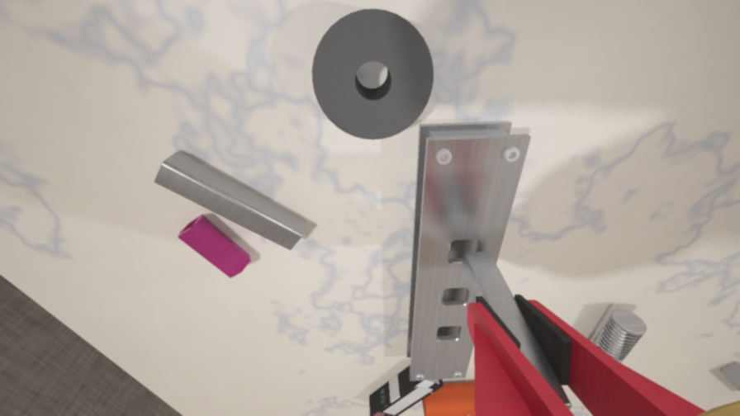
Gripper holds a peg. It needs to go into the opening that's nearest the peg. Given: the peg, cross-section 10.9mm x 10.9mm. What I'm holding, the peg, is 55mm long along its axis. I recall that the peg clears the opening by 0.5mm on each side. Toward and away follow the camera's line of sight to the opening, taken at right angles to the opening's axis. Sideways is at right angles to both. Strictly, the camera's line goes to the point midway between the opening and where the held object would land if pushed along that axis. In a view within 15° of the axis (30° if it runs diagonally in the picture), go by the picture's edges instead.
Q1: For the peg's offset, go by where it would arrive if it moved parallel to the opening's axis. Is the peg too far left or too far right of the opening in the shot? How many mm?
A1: Right, 2.4 mm
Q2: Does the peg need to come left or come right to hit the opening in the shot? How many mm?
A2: Left, 2.4 mm
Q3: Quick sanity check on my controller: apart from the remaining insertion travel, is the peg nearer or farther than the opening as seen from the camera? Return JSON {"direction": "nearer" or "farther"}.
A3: {"direction": "farther"}
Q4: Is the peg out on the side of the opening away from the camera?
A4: Yes
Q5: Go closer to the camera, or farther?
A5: Closer.
